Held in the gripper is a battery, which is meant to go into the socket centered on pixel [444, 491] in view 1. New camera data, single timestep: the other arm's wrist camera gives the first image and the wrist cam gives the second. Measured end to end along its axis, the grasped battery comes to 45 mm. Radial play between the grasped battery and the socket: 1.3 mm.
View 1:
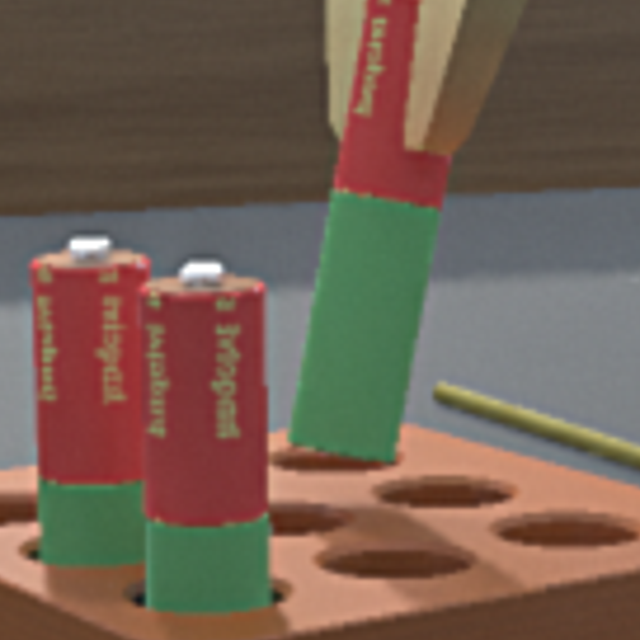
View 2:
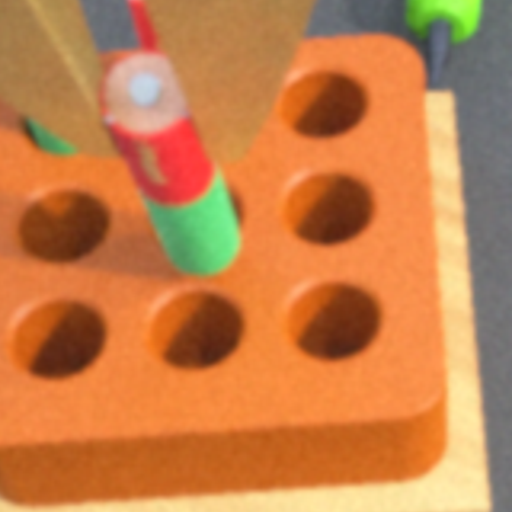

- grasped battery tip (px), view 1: (340, 454)
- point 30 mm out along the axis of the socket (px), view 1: (442, 183)
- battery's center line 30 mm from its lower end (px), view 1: (397, 144)
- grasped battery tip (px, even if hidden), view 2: (202, 241)
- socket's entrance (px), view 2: (195, 326)
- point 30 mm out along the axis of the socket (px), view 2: (154, 193)
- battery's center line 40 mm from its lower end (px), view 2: (152, 109)
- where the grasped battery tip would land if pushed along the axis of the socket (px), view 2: (207, 261)
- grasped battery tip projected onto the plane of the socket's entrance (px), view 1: (340, 503)
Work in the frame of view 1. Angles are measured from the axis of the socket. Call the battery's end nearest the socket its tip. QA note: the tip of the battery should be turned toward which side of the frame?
Right
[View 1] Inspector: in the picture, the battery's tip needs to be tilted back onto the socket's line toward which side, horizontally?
Right
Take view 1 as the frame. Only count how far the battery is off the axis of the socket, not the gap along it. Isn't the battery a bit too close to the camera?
Yes
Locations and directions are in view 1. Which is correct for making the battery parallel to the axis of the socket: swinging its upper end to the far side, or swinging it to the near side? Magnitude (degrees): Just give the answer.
near side, 9 degrees
